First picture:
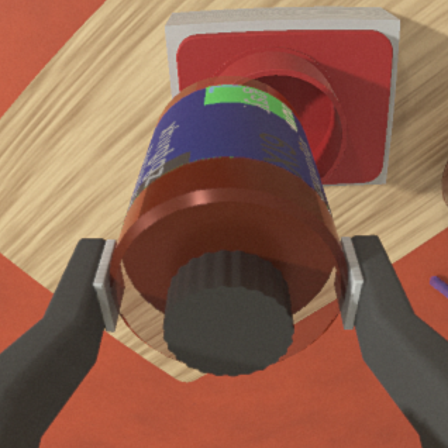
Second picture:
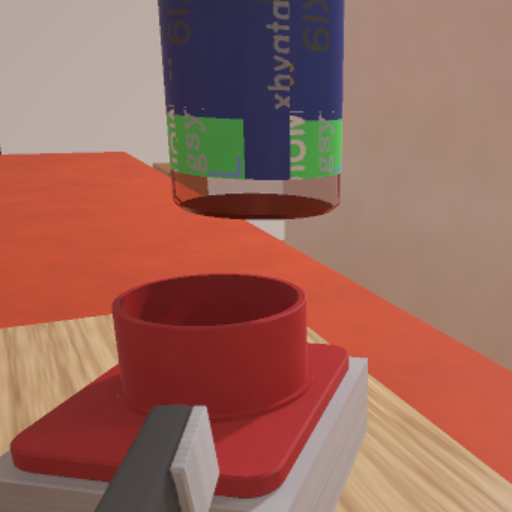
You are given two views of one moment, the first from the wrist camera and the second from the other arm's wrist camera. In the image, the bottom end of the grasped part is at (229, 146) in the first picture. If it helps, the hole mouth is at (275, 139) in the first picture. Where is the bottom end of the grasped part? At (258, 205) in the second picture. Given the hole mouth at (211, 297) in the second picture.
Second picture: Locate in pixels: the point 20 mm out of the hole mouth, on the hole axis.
(207, 238)
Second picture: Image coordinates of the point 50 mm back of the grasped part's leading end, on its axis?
(254, 47)
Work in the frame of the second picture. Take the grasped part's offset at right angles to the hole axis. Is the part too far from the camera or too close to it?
Too far from the camera, by 14.2 mm.
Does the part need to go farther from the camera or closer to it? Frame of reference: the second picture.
Closer to the camera, by 14.2 mm.
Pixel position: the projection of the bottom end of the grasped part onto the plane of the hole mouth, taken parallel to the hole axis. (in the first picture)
(229, 118)
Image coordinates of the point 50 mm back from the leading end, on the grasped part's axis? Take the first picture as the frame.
(228, 220)
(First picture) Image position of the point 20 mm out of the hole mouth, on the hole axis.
(280, 160)
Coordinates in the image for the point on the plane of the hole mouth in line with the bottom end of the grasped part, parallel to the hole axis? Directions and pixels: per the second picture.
(262, 284)
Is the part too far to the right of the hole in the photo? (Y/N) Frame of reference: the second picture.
Y
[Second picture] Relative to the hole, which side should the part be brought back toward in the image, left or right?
Left
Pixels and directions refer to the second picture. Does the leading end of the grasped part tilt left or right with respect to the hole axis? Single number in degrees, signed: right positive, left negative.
-1
